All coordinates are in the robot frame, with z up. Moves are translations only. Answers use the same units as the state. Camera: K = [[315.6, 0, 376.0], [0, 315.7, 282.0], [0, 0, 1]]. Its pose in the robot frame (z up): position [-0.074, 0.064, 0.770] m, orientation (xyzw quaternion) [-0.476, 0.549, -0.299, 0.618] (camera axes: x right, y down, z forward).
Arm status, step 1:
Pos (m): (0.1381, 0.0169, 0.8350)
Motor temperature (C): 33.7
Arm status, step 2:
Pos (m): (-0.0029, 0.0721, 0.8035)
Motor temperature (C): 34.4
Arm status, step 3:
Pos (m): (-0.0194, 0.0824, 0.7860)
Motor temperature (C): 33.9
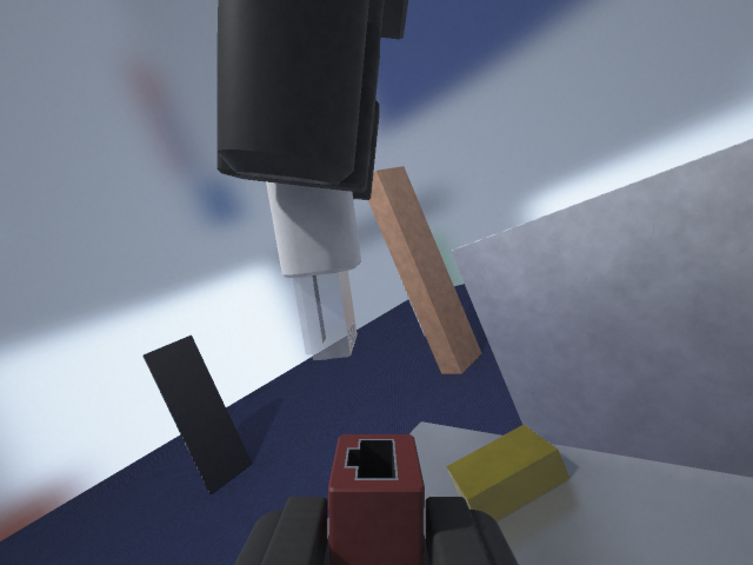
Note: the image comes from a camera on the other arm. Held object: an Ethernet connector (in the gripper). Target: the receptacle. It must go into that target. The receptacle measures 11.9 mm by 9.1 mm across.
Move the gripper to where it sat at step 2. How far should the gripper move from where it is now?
(0.0165, -0.0103, 0.0175)
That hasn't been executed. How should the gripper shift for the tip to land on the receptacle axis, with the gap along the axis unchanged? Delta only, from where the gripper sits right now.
(0.0020, -0.0066, -0.0030)
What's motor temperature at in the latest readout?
33.9 C
